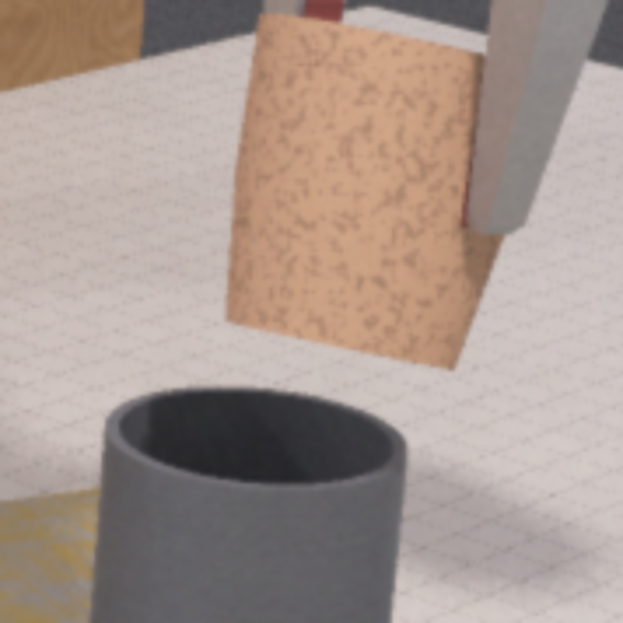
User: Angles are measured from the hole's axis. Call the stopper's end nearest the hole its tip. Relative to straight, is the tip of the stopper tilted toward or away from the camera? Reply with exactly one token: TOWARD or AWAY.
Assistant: TOWARD
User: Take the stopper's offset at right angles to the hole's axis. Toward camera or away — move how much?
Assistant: 11.9 mm away from the camera.
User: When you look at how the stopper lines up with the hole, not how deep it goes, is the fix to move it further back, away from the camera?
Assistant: Yes
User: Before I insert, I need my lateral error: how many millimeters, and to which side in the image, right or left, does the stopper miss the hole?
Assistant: 9.1 mm, right
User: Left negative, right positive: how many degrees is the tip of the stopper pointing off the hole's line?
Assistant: -7°
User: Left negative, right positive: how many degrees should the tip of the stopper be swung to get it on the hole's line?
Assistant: 7°
